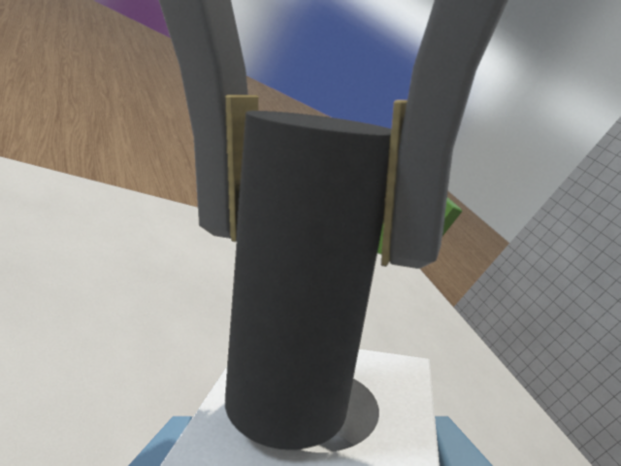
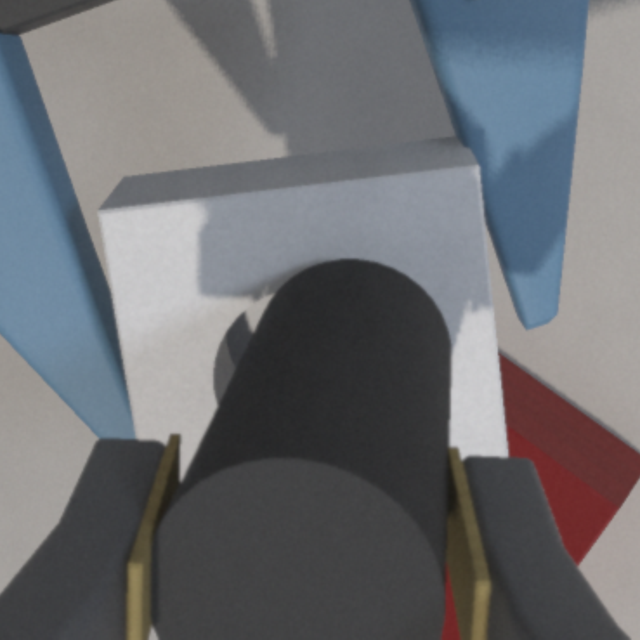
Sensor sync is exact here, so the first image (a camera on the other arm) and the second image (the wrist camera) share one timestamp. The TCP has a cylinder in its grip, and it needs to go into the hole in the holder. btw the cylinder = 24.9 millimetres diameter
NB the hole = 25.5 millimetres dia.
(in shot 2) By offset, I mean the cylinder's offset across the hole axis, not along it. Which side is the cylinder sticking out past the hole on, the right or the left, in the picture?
right
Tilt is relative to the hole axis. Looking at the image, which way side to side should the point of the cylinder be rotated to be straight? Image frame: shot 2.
Left
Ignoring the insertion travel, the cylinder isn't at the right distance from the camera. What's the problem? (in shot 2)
It's too close to the camera.
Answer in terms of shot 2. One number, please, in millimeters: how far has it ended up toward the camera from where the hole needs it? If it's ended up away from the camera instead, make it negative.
+5 mm
